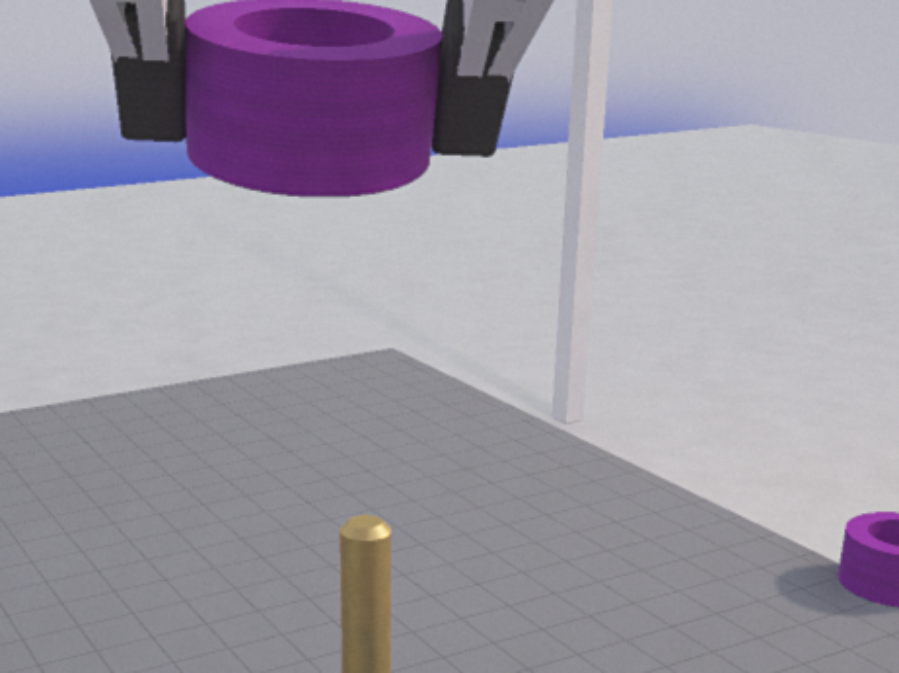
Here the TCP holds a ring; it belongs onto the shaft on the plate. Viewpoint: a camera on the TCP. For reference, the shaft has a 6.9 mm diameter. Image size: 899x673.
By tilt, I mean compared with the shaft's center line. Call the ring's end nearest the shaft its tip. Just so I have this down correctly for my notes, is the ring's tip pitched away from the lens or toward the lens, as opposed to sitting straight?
Away
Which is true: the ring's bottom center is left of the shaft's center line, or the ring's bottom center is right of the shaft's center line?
left
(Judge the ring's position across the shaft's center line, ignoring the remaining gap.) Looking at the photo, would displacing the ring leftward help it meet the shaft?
No
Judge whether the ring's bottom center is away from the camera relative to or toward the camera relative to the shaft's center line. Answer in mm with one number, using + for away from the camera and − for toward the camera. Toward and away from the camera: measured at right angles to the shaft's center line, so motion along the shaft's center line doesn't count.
-15.7
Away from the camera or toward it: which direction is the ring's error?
Toward the camera.
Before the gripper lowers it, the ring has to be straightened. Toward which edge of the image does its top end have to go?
Left
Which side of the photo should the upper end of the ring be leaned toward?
The left.
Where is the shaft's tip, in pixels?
(365, 521)
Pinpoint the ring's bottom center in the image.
(308, 156)
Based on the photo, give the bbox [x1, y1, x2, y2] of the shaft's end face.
[348, 514, 382, 528]
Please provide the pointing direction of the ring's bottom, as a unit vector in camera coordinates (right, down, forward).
[-0.05, 0.82, 0.57]
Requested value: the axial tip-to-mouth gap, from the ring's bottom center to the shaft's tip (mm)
48.9 mm
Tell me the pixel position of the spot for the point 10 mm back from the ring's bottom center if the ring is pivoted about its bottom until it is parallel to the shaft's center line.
(306, 55)
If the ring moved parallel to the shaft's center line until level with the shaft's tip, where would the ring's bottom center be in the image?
(317, 574)
